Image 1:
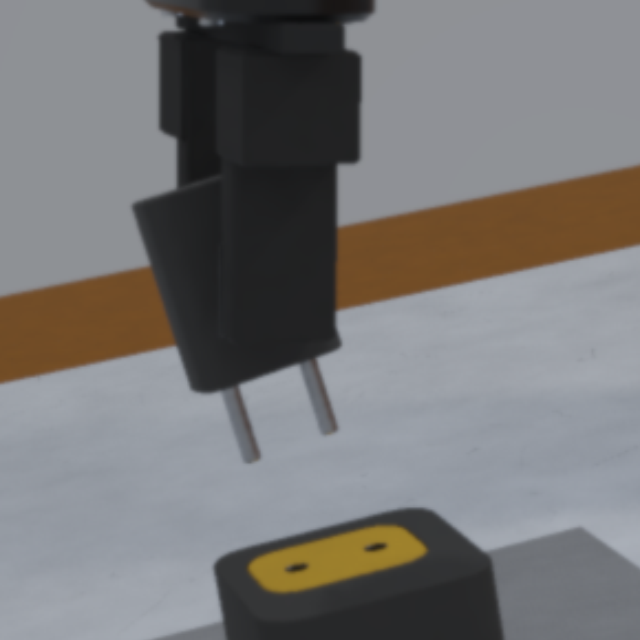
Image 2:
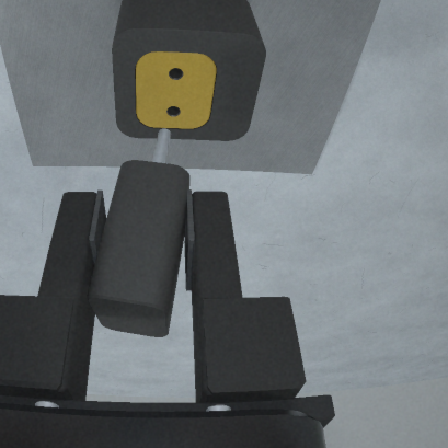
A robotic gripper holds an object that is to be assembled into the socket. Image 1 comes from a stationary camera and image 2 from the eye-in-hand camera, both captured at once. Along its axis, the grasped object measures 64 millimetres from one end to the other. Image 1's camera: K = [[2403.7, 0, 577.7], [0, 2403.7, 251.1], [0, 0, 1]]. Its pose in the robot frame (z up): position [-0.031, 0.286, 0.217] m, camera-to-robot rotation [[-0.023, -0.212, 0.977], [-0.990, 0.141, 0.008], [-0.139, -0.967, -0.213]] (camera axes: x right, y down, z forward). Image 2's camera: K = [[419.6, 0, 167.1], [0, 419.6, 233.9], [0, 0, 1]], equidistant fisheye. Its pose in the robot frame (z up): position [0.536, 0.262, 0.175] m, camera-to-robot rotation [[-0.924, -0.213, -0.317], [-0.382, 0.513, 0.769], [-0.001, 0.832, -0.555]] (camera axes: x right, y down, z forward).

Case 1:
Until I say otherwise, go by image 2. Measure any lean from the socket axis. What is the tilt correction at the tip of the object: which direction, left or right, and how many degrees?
Left, 9°
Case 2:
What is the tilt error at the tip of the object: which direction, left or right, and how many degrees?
Right, 9°
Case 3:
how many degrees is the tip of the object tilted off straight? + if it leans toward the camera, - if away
+6°
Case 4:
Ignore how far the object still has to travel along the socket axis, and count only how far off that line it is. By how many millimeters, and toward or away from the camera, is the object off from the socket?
4.9 mm away from the camera.
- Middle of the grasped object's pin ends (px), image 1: (292, 447)
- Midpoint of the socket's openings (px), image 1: (336, 557)
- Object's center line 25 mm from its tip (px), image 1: (258, 343)
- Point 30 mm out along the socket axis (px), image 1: (315, 433)
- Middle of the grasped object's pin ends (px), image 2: (165, 149)
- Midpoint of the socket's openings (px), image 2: (174, 93)
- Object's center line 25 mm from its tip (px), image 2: (153, 207)
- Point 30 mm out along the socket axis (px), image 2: (175, 145)
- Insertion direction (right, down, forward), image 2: [0.00, -0.83, 0.56]
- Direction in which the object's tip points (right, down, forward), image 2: [0.16, -0.87, 0.46]
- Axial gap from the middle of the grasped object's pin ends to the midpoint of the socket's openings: 27.1 mm
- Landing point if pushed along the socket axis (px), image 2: (165, 103)
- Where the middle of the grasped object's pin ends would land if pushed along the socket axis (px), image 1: (311, 559)
